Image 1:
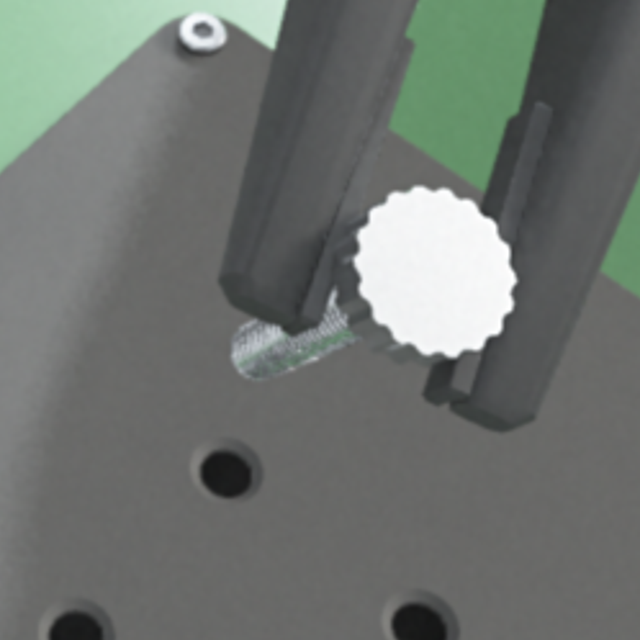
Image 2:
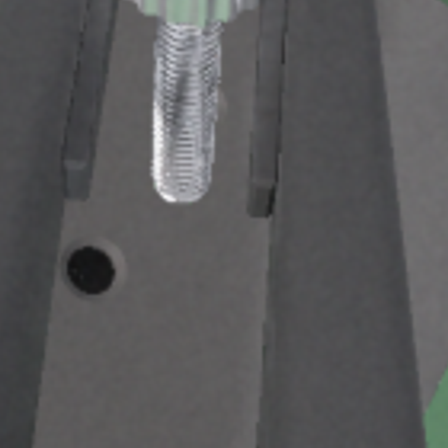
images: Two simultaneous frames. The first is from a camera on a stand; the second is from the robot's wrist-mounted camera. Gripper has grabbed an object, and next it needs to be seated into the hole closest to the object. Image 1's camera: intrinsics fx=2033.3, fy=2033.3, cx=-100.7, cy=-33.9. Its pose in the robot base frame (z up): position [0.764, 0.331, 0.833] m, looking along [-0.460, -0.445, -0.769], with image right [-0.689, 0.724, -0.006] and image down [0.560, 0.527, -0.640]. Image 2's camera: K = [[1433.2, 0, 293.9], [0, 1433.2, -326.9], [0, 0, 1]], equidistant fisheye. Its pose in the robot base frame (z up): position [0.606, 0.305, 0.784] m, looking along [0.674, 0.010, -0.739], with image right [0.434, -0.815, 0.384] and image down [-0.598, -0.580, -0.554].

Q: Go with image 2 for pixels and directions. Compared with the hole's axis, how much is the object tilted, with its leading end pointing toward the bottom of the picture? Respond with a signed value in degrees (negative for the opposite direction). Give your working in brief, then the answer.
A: Leading end at (181, 180)
20 mm back along its center line: (187, 68)
If it were straight, that would be at (251, 124)
The difference has a component of 52.1 px toward the top of the picture
At about 10.19 px/mm, that's 52.1 / 10.19 = 5.1 mm
Its rear end leans asin(5.1 / 20) = 15° that way, so its leading end points toward the bottom of the picture
So: 15
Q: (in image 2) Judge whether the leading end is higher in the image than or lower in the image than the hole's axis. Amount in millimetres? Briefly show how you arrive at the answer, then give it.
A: Leading end at (181, 180), hole at (93, 268)
Gap along the axis ≈ 32.5 mm
Pushed straight in, it lands at (97, 246)
Its miss has a component of 22.2 px toward the top of the picture
Scale that way ≈ 7.79 px/mm
Offset = 22.2 / 7.79 = 2.8 mm
So: Higher, 2.8 mm
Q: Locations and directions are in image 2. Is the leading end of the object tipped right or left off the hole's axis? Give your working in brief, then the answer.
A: Leading end at (181, 180)
20 mm back along its center line: (187, 68)
If it were straight, that would be at (251, 124)
The difference has a component of 60.8 px left
At about 10.44 px/mm, that's 60.8 / 10.44 = 5.8 mm
Its rear end leans asin(5.8 / 20) = 17° that way, so its leading end points right
So: Right
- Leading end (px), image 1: (255, 352)
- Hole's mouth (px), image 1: (226, 470)
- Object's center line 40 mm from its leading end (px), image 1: (429, 273)
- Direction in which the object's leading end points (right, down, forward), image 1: [-0.21, 0.34, 0.92]
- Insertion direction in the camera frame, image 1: [0.01, 0.64, 0.77]
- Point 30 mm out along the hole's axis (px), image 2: (170, 212)
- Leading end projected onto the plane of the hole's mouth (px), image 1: (219, 491)
